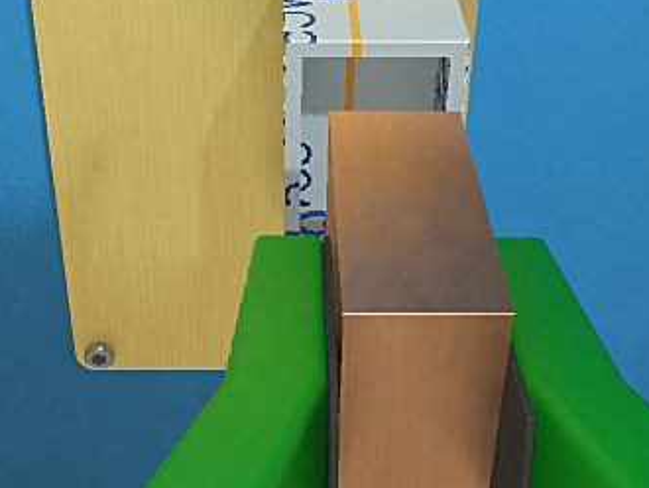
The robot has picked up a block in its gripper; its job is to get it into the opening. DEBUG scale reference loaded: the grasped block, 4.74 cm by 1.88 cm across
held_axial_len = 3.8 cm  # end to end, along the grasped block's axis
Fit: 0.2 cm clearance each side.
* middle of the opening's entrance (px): (369, 191)
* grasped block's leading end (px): (386, 238)
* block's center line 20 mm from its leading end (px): (399, 340)
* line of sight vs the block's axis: 42°
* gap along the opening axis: 11.6 mm
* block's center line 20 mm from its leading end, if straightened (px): (399, 340)
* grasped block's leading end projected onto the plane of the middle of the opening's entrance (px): (380, 190)
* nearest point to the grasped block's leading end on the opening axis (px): (375, 239)
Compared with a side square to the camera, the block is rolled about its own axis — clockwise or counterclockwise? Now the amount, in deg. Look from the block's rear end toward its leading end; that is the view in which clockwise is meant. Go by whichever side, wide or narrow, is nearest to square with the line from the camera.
9° clockwise
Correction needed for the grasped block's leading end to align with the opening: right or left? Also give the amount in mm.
1.7 mm left
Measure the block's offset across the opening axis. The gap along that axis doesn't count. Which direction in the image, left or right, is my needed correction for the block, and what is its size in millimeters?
Left, 1.7 mm
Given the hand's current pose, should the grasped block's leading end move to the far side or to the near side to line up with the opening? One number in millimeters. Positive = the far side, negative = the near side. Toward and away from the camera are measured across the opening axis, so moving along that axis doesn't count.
0.0
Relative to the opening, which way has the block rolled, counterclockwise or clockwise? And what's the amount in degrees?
0°
